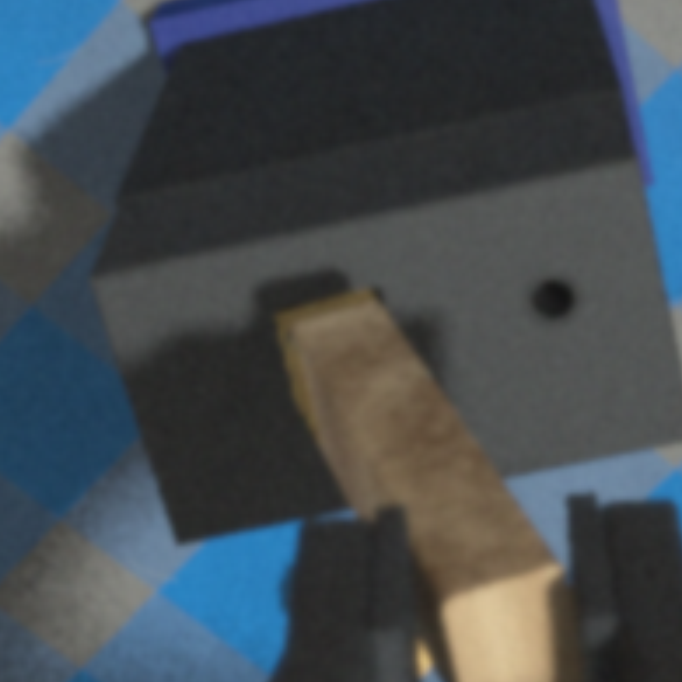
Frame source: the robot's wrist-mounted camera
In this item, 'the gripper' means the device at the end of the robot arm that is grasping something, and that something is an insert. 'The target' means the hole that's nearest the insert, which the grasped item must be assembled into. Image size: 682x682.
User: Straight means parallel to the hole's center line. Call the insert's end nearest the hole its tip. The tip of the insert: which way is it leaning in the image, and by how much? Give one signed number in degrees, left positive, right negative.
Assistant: 14°

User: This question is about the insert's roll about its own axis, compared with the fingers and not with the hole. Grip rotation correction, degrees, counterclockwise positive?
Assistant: -8°

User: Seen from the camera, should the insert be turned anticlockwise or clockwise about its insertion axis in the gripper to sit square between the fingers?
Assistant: Clockwise

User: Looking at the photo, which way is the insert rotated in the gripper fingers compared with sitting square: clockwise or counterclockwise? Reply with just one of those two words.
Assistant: counterclockwise

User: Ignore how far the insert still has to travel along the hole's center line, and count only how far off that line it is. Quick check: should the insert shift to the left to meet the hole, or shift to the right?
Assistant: It should shift to the right.

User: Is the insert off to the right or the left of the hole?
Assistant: It's off to the left.

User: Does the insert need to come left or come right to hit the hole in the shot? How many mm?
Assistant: Right, 1.2 mm

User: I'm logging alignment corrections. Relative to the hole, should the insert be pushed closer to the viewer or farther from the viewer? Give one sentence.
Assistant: It should be pushed farther from the viewer.

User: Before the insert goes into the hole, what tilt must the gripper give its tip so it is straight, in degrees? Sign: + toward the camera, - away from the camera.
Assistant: +5°
